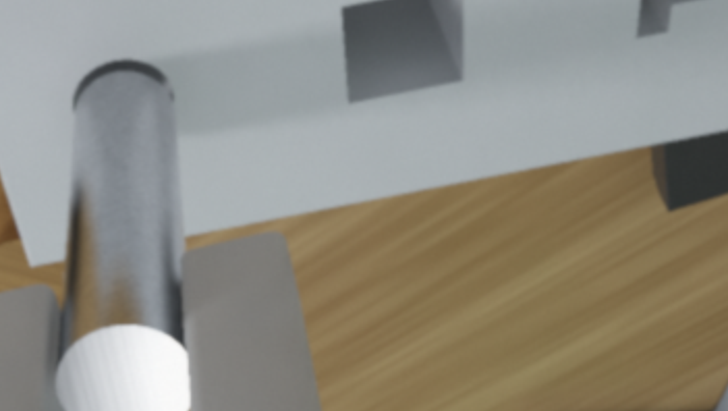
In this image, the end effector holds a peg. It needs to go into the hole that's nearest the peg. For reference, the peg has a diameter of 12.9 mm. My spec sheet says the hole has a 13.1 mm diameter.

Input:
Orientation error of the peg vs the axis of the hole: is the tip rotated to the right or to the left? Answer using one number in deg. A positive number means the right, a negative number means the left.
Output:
+3
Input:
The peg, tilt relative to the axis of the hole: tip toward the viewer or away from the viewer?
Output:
Away
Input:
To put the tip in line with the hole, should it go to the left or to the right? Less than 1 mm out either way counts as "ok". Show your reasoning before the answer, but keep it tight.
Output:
Tip at [125, 119], hole at [123, 101]
Gap along the axis ≈ 3.5 mm
Pushed straight in, it lands at [122, 102]
Its miss has a component of 0.6 px to the left
Scale that way ≈ 7.81 px/mm
Offset = 0.6 / 7.81 = 0.1 mm
So: ok
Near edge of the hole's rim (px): [117, 60]
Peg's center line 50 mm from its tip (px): [125, 338]
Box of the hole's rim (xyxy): [72, 59, 174, 142]
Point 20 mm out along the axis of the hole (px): [138, 205]
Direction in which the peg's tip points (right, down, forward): [-0.01, -0.57, 0.82]
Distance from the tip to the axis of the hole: 0.1 mm
